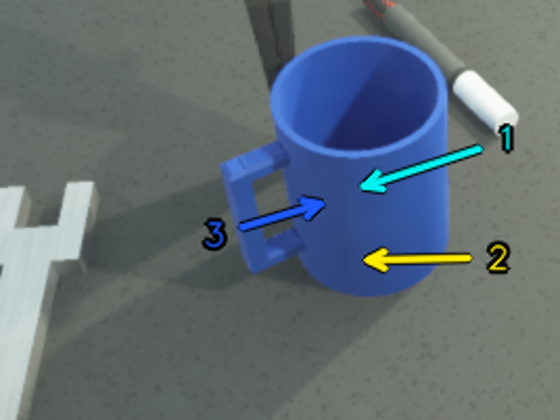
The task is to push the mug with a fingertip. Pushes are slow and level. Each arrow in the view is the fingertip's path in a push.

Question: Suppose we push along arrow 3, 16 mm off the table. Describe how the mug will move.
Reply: It slides, and turns clockwise by about 10° (seen from above).
